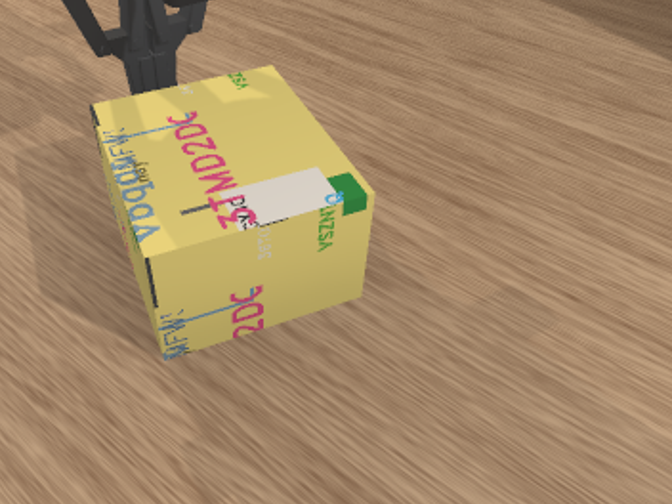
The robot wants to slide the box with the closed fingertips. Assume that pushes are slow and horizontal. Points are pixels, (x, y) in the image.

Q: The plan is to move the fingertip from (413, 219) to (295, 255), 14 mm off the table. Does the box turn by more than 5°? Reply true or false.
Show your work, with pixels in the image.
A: In the image, it goes mostly left.
The center of mass is at (223, 199). Projected to the push's height, it's at (224, 223).
The push's line passes below the center of mass.
Pushing left, below the center of mass, turns it clockwise.
Answer: true
